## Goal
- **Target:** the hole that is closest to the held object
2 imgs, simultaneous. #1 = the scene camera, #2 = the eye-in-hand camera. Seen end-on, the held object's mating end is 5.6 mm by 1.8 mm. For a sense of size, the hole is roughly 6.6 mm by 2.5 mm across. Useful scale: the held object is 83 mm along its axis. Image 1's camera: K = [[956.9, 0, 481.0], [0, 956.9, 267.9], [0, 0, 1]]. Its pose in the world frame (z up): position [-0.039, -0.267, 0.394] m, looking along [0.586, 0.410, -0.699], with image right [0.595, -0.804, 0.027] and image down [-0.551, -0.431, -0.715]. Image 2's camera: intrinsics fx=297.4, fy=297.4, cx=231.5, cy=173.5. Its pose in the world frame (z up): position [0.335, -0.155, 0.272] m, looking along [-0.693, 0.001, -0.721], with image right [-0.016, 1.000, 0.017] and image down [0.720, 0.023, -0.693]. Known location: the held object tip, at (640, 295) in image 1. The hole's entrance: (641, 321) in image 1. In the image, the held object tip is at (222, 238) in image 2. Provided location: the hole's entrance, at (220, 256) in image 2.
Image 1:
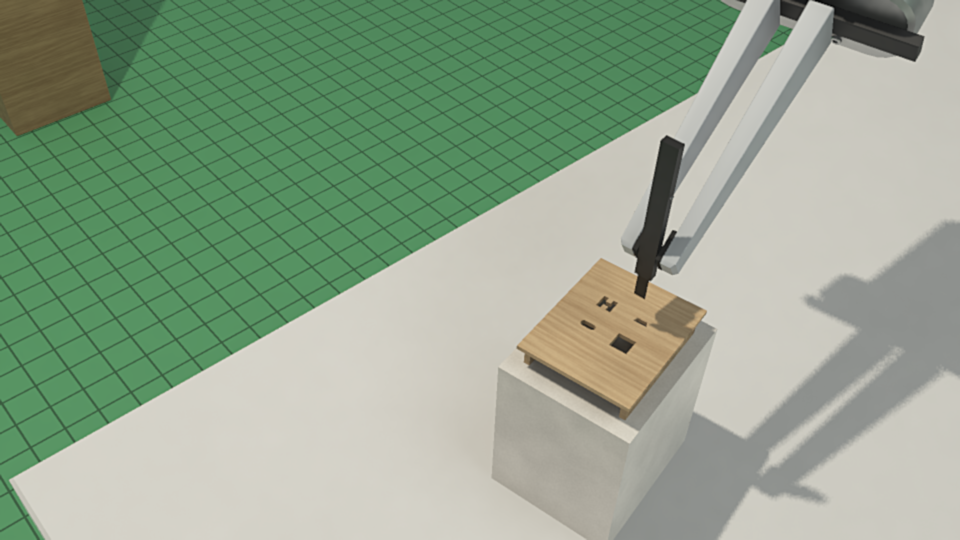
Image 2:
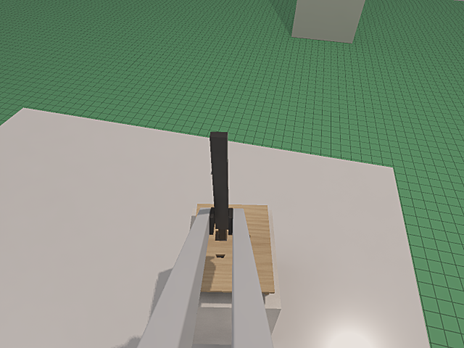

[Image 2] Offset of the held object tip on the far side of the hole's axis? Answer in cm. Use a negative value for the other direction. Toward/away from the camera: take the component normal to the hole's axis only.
0.3
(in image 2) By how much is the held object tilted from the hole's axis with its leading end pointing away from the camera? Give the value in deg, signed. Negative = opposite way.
-2
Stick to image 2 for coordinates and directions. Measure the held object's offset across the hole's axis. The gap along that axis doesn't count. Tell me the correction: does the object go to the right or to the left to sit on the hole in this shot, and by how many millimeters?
To the left, 2 millimeters
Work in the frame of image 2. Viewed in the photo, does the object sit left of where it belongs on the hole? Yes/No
No
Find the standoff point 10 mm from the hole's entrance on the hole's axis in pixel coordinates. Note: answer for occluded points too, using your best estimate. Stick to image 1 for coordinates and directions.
(644, 305)
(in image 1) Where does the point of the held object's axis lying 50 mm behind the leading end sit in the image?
(658, 208)
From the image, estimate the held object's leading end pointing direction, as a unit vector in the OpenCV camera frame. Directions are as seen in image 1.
[-0.02, 0.69, 0.73]
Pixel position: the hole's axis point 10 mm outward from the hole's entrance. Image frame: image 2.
(220, 248)
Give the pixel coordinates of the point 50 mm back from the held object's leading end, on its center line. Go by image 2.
(220, 184)
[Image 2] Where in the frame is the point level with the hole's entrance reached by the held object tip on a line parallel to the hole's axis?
(222, 252)
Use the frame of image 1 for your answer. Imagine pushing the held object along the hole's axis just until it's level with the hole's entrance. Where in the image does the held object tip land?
(634, 323)
